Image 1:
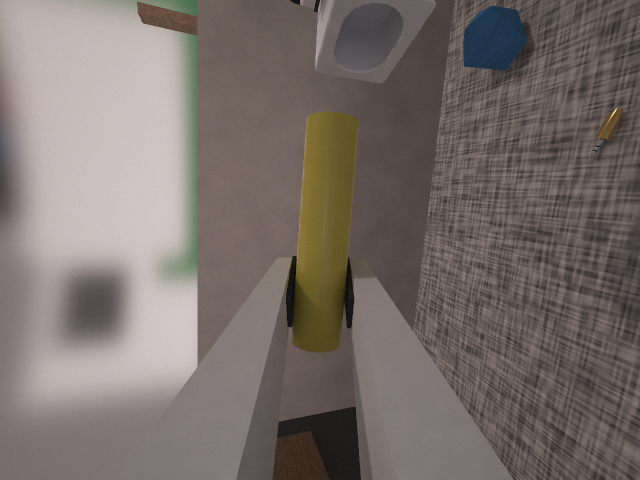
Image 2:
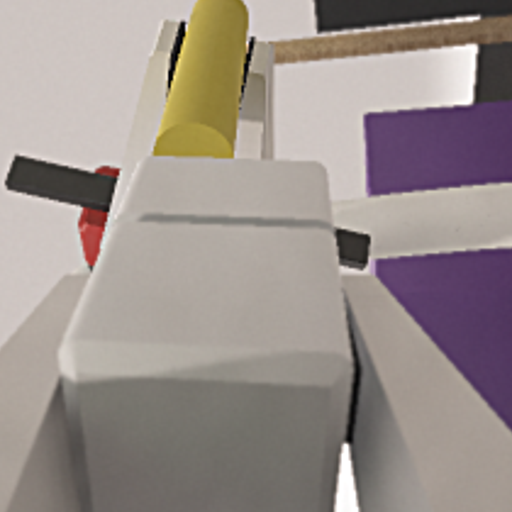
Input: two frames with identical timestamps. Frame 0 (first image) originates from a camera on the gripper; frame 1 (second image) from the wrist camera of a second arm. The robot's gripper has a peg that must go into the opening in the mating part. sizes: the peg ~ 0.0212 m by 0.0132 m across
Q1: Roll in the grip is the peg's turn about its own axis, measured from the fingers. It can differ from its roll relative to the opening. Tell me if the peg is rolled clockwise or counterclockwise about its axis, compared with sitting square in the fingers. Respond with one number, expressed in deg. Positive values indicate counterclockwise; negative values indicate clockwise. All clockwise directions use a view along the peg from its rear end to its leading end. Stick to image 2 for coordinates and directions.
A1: +1
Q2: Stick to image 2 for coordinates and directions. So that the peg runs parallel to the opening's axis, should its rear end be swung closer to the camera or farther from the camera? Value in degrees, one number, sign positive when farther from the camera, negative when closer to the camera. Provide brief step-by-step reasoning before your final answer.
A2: Leading end at [189, 178]
50 mm back along its center line: [214, 48]
If it were straight, that would be at [214, 81]
The difference has a component of 33.3 px closer to the camera
At about 4.35 px/mm, that's 33.3 / 4.35 = 7.7 mm
Its rear end leans asin(7.7 / 50) = 9° that way, so its leading end points farther from the camera
=> +9
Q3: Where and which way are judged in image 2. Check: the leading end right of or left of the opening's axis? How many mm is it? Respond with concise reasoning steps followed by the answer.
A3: Leading end at [189, 178], opening at [230, 265]
Gap along the axis ≈ 24.8 mm
Pushed straight in, it lands at [168, 258]
Its miss has a component of 62.4 px left
Scale that way ≈ 7.42 px/mm
Offset = 62.4 / 7.42 = 8.4 mm
=> 8.4 mm left
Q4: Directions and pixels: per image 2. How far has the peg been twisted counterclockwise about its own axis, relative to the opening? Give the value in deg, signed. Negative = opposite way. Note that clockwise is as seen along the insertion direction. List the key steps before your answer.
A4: Across its leading end, its midline runs from [149, 170] to [228, 185]
Matched to the opening, that would run from [149, 176] to [228, 179]
So it's rolled about 11° counterclockwise
=> +11
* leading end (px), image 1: [332, 126]
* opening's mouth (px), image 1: [366, 43]
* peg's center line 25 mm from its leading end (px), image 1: [325, 220]
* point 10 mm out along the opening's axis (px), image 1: [365, 77]
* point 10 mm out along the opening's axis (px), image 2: [234, 228]
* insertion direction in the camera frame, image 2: [-0.08, 0.49, -0.87]
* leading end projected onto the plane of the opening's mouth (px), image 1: [336, 39]
